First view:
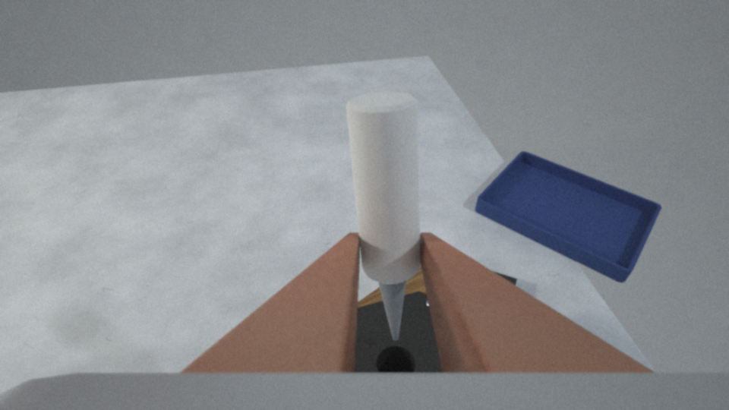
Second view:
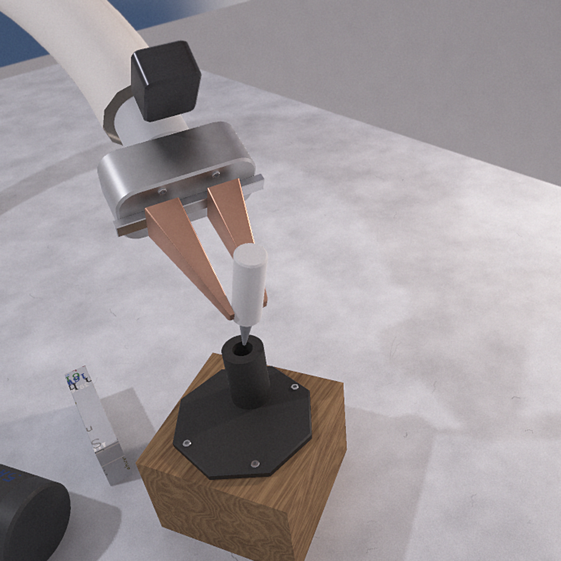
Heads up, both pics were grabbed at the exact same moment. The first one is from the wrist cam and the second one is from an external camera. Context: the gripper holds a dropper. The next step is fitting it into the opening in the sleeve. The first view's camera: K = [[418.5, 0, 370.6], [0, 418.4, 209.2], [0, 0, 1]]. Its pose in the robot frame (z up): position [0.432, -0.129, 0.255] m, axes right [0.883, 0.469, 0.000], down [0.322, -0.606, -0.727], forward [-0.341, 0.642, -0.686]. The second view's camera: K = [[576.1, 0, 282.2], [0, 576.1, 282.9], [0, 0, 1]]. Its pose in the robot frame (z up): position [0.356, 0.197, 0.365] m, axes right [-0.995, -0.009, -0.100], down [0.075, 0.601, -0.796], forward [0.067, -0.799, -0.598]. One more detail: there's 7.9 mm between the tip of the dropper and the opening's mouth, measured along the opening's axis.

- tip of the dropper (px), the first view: [395, 338]
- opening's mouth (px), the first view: [395, 364]
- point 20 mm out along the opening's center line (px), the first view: [398, 332]
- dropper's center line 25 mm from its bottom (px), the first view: [391, 277]
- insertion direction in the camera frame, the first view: [0.00, 0.73, 0.69]
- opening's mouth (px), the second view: [242, 348]
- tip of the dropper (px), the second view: [244, 344]
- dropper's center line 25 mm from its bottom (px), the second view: [246, 319]
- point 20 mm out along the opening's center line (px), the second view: [237, 324]
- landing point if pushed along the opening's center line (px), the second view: [246, 353]
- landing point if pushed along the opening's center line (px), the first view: [394, 349]
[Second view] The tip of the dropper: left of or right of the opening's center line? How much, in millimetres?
1.6 mm right
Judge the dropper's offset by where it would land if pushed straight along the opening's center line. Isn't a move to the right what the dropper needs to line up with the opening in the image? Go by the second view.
No
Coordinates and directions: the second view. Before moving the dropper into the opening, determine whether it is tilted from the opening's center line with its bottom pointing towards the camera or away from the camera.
away
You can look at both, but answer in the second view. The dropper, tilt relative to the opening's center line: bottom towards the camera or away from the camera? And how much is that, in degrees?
14° away
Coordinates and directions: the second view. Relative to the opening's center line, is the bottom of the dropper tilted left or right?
left
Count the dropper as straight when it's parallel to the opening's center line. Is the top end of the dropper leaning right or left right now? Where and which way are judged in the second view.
Right
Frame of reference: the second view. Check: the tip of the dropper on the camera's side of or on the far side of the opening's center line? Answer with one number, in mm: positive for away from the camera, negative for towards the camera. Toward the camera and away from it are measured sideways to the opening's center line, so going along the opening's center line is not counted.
-4.8
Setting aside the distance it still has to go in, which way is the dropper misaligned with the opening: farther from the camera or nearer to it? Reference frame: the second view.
Nearer
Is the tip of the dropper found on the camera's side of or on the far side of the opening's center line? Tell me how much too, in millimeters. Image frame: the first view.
5.0 mm to the far side
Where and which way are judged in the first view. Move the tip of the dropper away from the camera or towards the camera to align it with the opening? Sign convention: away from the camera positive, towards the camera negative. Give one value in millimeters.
-5.0
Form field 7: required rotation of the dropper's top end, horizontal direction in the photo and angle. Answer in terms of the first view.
Right, 6°
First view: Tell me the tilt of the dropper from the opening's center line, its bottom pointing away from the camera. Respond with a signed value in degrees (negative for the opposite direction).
-15
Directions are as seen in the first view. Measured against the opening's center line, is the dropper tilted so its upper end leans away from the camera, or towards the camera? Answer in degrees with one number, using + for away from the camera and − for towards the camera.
15
